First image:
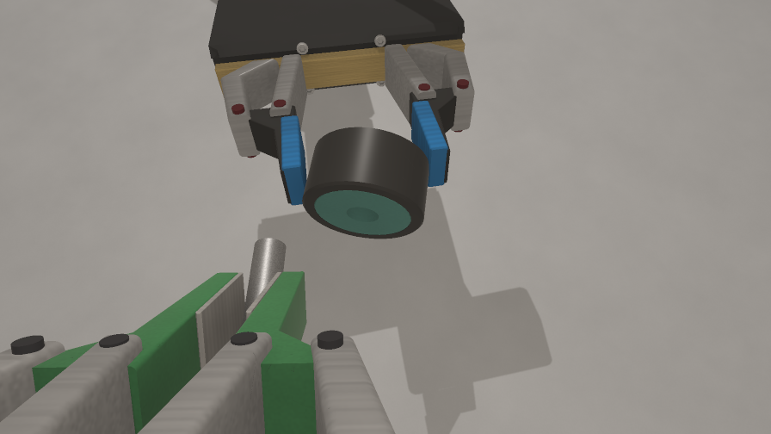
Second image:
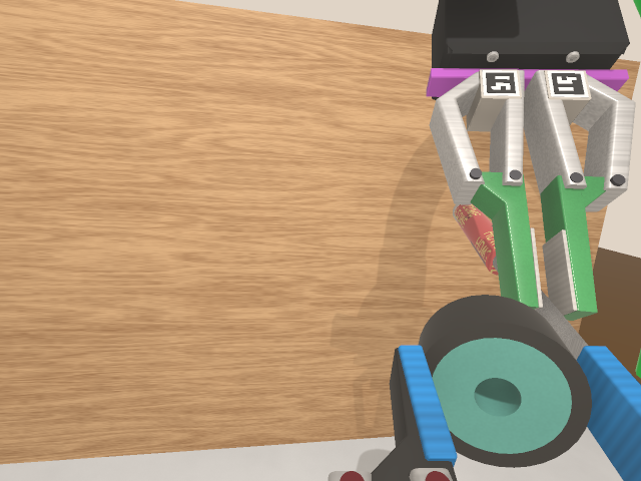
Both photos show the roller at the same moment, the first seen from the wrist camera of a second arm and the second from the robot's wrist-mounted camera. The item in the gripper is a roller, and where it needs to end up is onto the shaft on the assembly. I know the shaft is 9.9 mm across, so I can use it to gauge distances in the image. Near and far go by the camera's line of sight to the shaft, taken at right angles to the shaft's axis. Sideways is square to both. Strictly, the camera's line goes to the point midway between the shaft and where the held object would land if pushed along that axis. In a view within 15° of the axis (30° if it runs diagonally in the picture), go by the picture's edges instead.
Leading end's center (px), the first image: (362, 214)
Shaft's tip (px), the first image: (270, 246)
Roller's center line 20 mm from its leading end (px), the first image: (371, 163)
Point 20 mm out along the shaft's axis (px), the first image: (276, 197)
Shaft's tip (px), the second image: (572, 351)
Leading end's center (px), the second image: (486, 356)
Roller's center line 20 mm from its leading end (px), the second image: (497, 396)
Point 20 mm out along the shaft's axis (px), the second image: (609, 400)
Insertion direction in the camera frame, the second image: [0.13, -0.38, 0.92]
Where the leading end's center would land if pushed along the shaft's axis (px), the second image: (477, 337)
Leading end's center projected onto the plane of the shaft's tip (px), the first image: (362, 239)
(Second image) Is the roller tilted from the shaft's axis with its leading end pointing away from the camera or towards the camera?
Away
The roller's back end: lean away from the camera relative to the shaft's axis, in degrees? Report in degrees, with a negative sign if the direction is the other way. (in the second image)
-14
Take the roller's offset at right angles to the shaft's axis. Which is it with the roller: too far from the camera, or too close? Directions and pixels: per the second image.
Too close to the camera, 19.3 mm.
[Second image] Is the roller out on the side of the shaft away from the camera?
No
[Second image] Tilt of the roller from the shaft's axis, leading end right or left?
Right
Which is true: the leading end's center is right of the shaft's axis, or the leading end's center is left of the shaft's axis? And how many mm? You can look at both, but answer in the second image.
Left, 22.7 mm
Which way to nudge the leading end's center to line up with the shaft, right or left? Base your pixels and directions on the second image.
Right
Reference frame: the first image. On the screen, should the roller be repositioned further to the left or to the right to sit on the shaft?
It should be repositioned further to the left.
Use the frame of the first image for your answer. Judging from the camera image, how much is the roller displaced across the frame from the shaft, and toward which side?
29.0 mm toward the right
